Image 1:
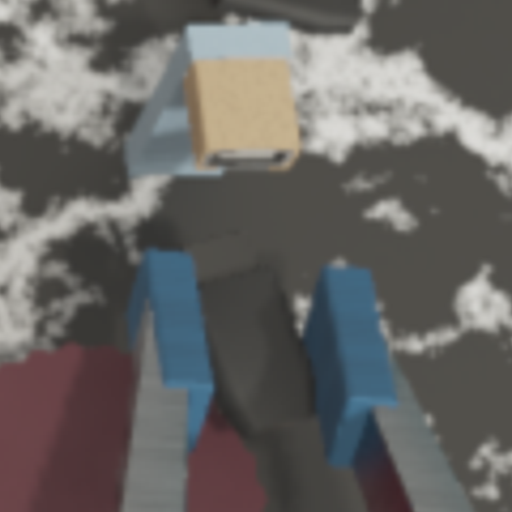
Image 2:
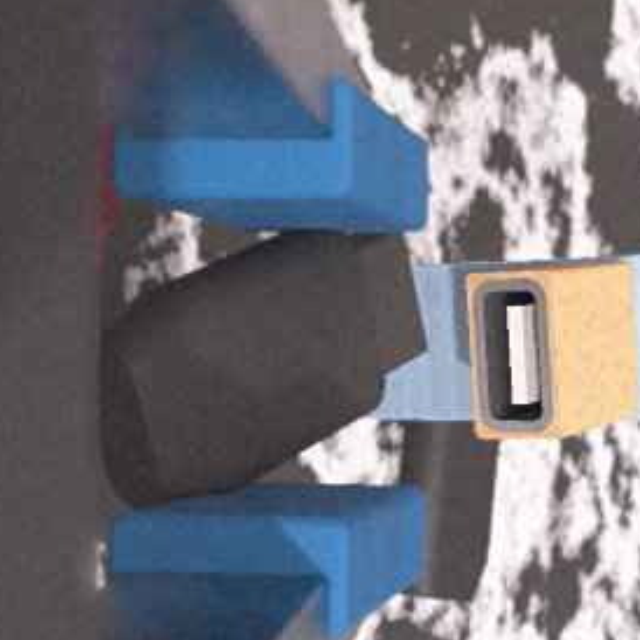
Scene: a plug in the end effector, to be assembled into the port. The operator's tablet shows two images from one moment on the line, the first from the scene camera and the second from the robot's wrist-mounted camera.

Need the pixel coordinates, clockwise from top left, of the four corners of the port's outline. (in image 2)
[482, 291], [535, 289], [543, 421], [490, 420]
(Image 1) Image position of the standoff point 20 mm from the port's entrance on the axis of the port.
[263, 271]
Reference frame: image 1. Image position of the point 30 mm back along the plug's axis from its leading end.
[274, 412]
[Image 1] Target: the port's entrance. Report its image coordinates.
[247, 158]
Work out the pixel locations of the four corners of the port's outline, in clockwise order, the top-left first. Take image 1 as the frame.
[214, 152], [288, 151], [280, 164], [206, 165]
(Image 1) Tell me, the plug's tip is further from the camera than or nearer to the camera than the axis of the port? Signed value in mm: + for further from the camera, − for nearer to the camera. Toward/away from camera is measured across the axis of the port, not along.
1.6
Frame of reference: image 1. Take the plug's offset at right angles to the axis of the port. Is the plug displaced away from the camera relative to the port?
Yes
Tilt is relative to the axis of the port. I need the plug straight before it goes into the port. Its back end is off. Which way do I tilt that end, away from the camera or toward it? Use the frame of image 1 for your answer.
Toward the camera.
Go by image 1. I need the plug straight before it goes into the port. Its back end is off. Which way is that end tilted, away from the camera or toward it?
Away from the camera.
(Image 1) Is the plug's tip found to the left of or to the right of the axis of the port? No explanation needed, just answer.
Left
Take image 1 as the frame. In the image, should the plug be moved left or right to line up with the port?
Right
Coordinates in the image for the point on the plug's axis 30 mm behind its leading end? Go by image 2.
[144, 416]
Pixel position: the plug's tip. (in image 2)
[395, 289]
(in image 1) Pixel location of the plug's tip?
[209, 240]
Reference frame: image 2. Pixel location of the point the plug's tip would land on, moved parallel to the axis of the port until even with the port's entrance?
[475, 280]
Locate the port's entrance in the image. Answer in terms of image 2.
[512, 356]
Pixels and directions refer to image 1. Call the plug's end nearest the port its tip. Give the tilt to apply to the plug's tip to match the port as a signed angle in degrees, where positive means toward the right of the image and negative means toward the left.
+12.4°
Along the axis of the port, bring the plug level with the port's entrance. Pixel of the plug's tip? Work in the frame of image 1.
[199, 167]
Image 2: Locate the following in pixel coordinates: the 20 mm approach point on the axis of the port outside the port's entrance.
[388, 379]
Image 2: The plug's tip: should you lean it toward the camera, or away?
away
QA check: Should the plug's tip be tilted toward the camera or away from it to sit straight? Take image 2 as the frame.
The tip should be tilted 7.3° away from the camera.
